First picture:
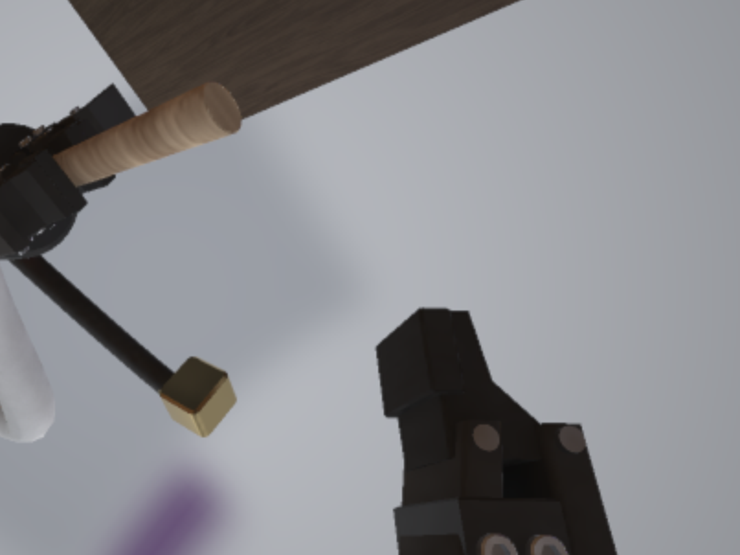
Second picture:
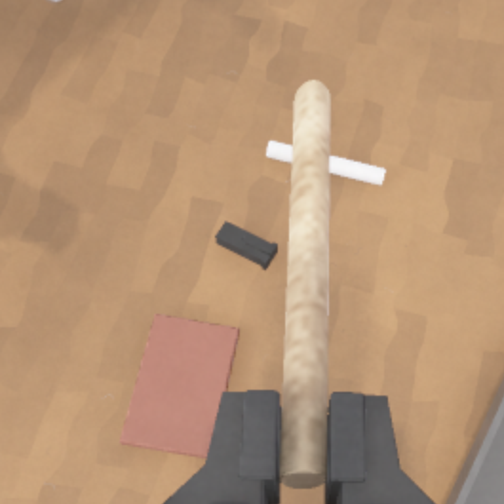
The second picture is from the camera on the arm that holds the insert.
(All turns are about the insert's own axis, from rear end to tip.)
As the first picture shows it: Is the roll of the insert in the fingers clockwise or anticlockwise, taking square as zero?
anticlockwise

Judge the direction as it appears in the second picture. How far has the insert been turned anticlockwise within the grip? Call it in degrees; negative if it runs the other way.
-4

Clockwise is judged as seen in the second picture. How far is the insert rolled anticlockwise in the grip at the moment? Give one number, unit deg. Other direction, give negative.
-4
